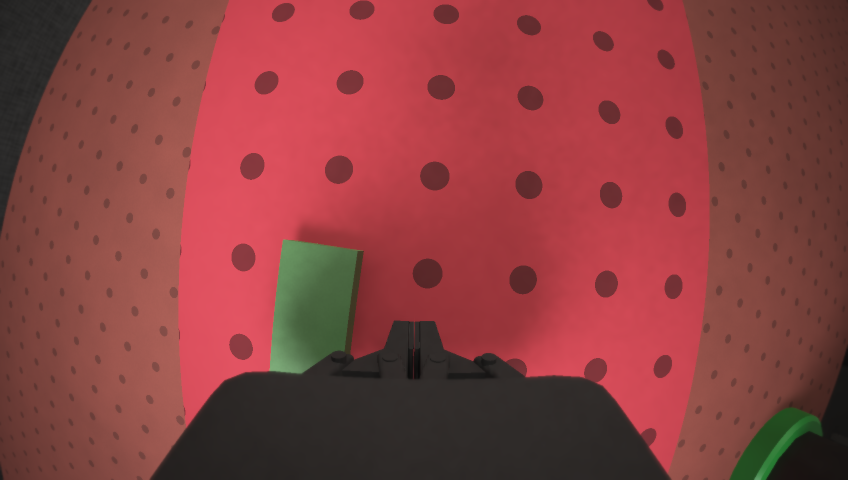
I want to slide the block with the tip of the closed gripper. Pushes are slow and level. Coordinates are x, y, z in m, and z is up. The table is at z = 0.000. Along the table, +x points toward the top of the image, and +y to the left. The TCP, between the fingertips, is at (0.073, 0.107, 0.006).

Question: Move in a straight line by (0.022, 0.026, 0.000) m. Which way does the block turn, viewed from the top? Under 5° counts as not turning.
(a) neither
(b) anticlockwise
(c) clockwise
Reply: b
